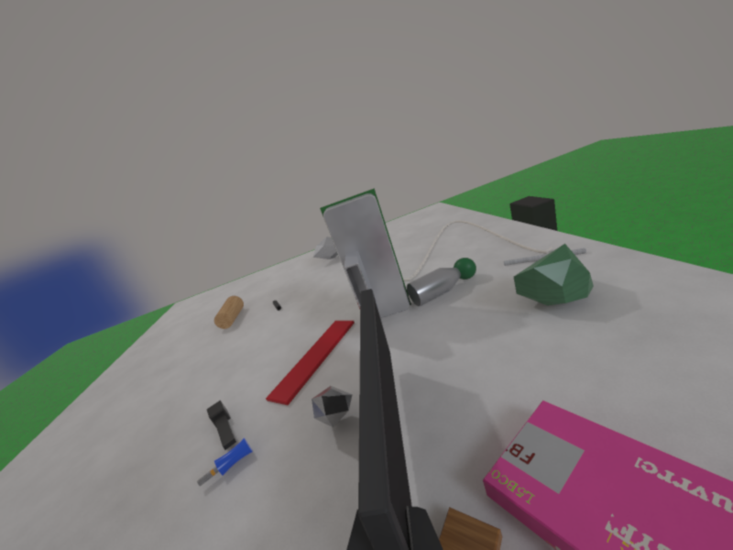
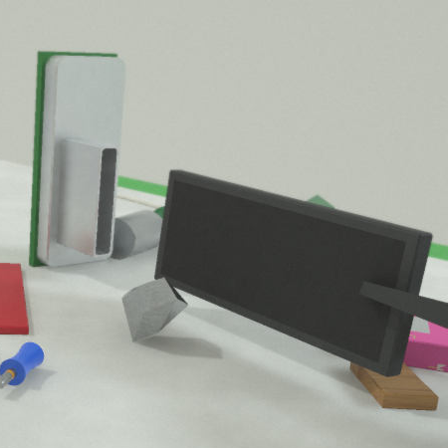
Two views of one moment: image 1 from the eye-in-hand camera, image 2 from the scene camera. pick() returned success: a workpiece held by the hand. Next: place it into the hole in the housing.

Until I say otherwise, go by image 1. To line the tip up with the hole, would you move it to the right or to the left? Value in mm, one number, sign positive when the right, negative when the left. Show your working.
Tip at (376, 323), hole at (363, 297)
Gap along the axis ≈ 40.9 mm
Pushed straight in, it lands at (372, 298)
Its miss has a component of 9.5 px to the right
Scale that way ≈ 1.2 px/mm
Offset = 9.5 / 1.2 = 7.9 mm
So: -7.9

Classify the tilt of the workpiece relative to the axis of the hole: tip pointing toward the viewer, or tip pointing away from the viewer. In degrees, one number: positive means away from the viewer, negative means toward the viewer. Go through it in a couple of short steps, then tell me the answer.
If it were straight, the workpiece would be seen about 31° from end-on
It's seen about 31° from end-on
Its back end leans 31 - 31 = 0°
So: 0

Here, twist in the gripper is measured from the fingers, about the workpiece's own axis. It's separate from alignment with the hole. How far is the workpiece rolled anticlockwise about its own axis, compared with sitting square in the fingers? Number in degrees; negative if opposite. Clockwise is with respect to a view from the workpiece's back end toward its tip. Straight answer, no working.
+15

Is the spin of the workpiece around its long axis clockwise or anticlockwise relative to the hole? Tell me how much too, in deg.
4 degrees clockwise

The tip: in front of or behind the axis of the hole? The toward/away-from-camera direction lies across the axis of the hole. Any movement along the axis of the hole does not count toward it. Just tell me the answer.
behind

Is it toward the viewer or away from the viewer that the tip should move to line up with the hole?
toward

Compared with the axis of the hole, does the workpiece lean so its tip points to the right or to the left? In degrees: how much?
1 degree right

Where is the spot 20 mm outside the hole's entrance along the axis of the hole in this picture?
(363, 308)

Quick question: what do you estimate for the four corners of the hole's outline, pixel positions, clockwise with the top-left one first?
(345, 268), (357, 264), (379, 323), (368, 326)

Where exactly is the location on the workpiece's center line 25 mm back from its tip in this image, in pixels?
(377, 344)

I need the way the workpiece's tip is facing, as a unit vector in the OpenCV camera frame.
[0.00, -0.39, 0.92]

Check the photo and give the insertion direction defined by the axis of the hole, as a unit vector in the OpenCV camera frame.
[-0.02, -0.38, 0.93]

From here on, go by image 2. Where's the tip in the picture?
(167, 225)

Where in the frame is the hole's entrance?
(106, 202)

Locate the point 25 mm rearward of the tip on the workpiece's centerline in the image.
(201, 236)

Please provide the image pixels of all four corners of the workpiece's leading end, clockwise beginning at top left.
(169, 170), (180, 171), (164, 276), (154, 277)

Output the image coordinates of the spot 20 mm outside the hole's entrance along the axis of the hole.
(130, 209)

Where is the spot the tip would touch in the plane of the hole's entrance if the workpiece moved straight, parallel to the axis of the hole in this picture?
(116, 209)
